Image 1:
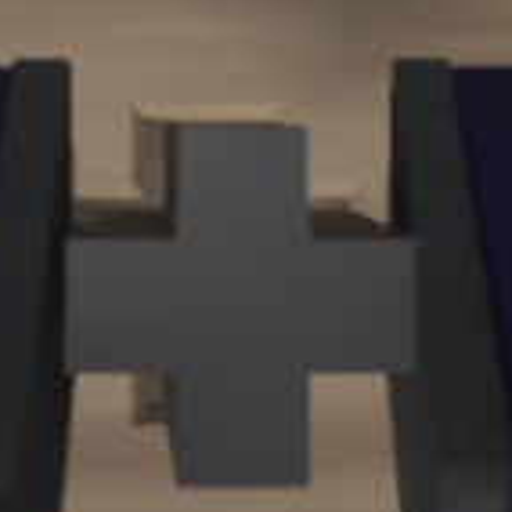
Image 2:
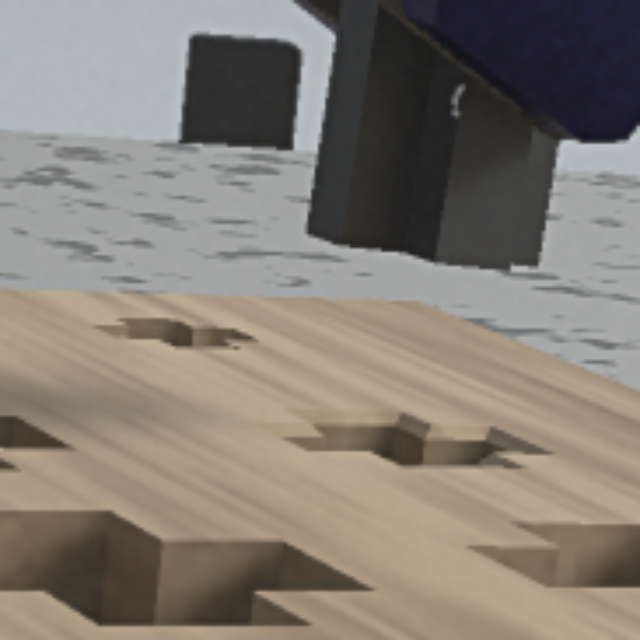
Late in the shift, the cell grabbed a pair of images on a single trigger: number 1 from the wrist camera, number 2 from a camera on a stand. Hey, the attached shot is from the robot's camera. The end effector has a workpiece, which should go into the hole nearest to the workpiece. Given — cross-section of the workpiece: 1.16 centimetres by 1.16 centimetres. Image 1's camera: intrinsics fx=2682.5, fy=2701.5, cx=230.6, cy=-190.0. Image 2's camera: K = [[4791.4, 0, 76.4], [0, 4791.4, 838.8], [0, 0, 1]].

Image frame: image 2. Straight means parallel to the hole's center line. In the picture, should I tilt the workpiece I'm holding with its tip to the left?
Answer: No
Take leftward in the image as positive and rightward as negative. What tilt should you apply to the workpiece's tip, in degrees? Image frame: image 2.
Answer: -3°
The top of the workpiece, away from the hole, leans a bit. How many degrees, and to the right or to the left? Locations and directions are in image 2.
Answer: 3° to the right
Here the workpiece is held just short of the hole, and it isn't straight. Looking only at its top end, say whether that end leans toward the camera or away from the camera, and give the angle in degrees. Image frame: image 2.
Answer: Away from the camera, 3°
